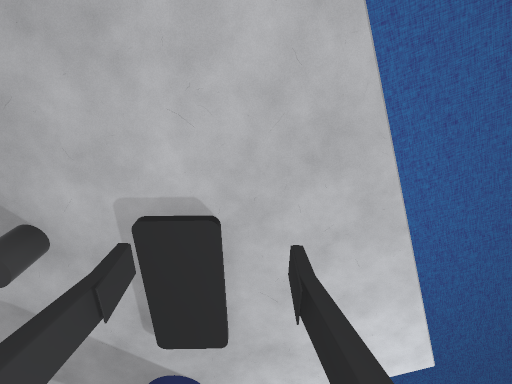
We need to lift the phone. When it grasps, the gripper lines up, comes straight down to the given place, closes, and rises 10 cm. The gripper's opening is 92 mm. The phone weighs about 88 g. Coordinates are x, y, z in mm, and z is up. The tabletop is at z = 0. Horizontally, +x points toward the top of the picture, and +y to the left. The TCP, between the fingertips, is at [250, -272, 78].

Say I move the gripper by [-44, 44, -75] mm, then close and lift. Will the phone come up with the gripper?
Yes.
